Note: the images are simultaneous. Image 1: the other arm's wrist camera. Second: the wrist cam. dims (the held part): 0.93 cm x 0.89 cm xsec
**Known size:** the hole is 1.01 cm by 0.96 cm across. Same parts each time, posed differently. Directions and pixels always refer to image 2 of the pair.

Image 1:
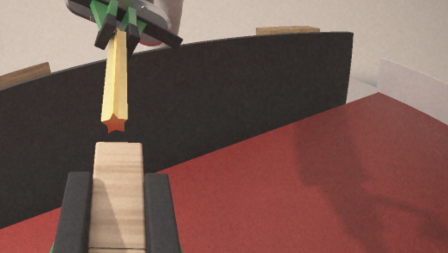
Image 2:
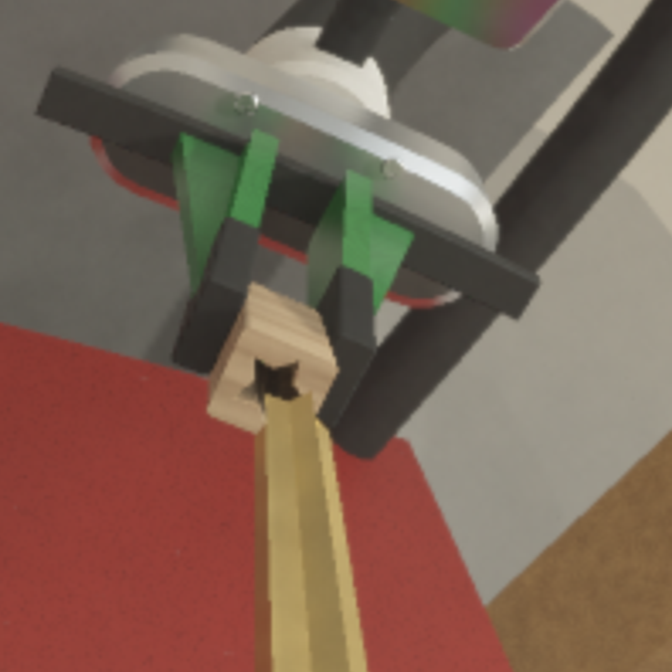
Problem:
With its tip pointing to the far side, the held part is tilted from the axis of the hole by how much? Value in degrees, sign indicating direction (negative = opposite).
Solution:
-2
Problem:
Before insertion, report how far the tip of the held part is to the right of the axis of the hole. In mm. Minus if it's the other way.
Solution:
1.8
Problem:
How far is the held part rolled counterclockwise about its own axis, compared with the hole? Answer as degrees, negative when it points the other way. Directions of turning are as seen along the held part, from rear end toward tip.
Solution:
11

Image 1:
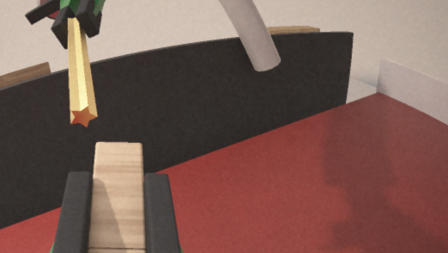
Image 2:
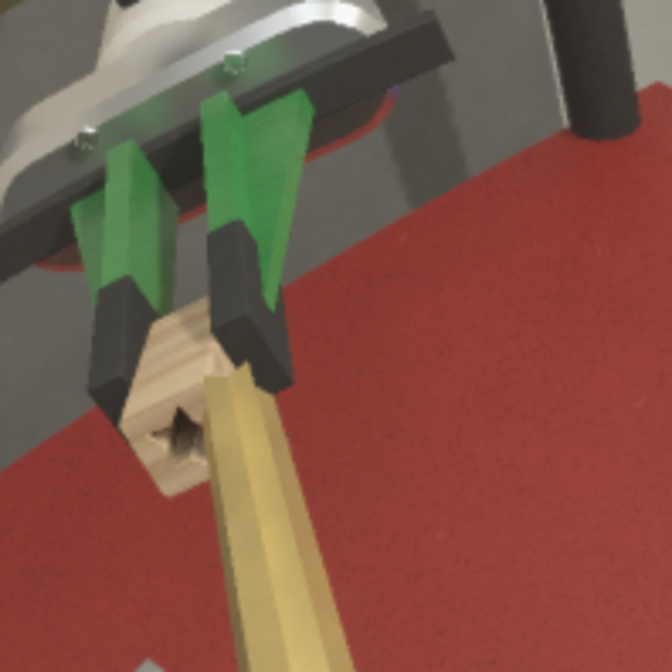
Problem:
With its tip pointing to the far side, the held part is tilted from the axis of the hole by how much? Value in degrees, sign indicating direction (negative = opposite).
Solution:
5
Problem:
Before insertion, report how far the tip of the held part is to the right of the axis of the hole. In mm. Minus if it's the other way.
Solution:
5.2

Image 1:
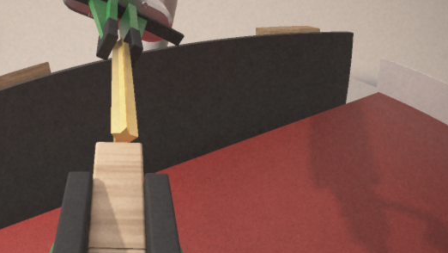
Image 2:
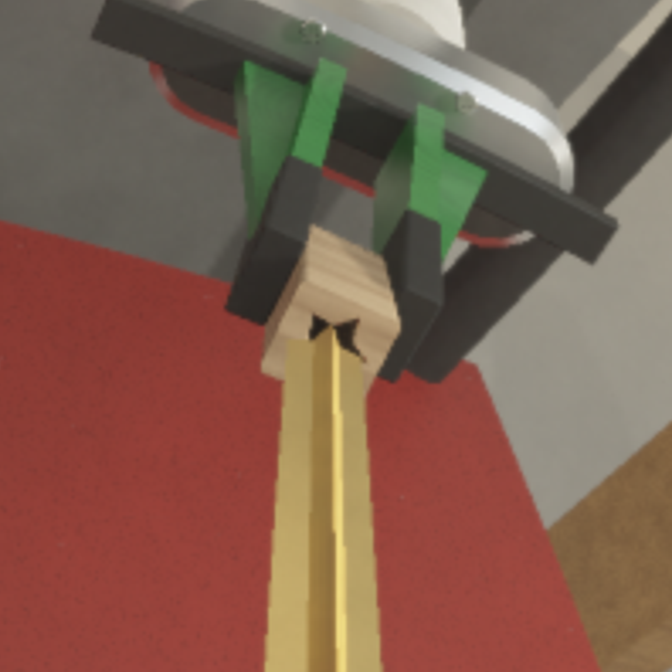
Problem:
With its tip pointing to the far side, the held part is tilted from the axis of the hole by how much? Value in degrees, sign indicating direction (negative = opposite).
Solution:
-4
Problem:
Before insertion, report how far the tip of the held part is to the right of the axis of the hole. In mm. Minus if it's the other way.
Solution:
-1.2
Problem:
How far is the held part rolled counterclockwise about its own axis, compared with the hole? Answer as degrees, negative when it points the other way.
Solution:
27
